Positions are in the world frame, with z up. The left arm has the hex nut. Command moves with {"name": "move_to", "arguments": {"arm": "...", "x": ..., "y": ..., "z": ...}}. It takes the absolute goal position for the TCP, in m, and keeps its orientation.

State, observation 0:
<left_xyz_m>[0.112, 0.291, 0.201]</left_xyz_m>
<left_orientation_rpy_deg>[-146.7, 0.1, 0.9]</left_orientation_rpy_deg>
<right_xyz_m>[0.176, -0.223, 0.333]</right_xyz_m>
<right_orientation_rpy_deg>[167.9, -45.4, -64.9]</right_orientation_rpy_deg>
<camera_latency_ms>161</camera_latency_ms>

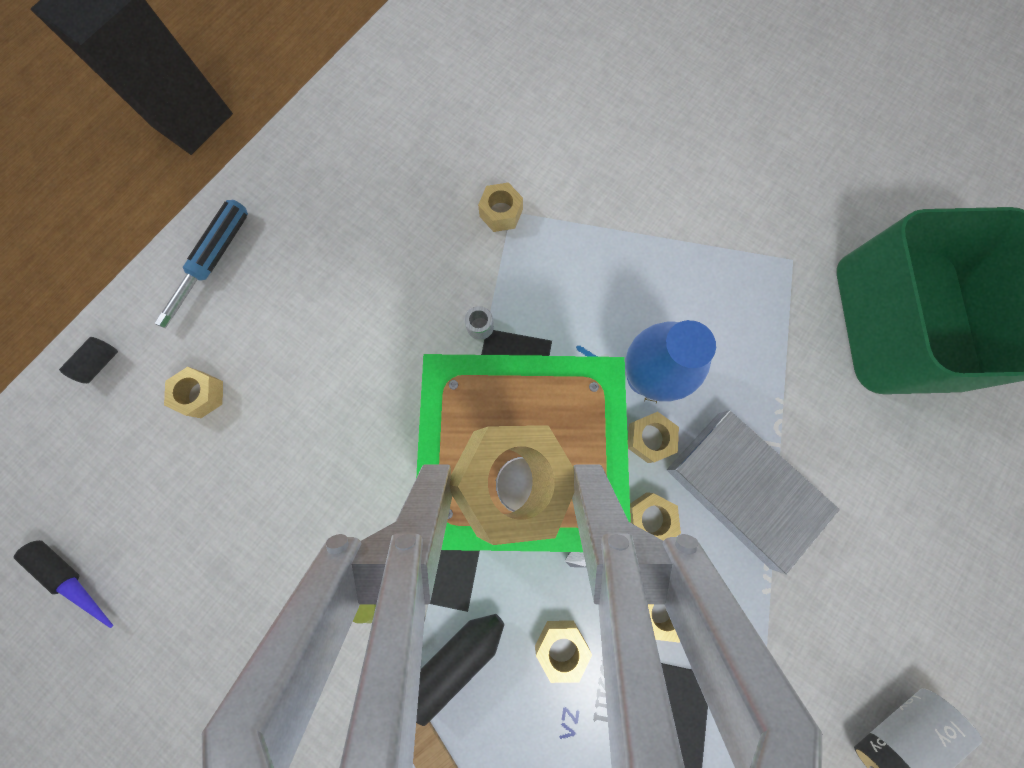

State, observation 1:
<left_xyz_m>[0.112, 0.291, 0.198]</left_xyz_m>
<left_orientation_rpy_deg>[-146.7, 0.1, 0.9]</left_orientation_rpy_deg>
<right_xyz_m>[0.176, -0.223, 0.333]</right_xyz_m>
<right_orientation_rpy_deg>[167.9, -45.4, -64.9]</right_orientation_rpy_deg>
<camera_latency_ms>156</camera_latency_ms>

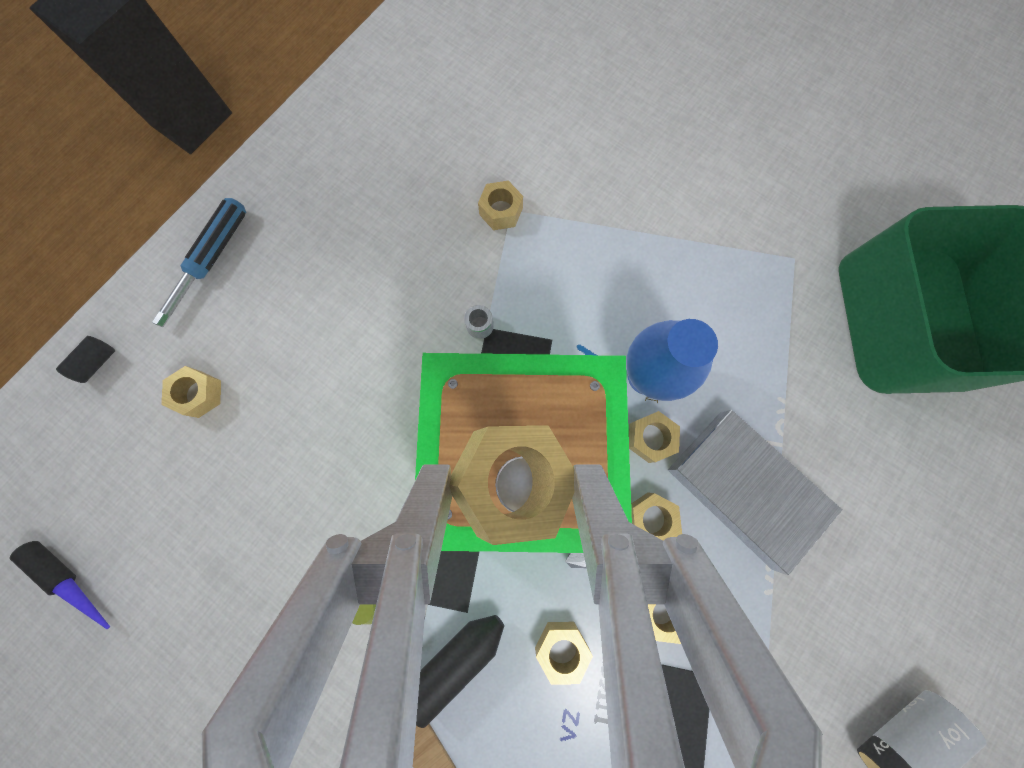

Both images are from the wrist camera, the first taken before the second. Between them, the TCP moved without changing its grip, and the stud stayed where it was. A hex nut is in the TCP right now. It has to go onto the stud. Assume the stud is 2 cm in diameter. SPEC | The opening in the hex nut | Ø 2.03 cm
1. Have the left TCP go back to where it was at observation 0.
{"name": "move_to", "arguments": {"arm": "left", "x": 0.112, "y": 0.291, "z": 0.201}}
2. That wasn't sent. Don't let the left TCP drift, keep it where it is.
{"name": "move_to", "arguments": {"arm": "left", "x": 0.112, "y": 0.291, "z": 0.198}}
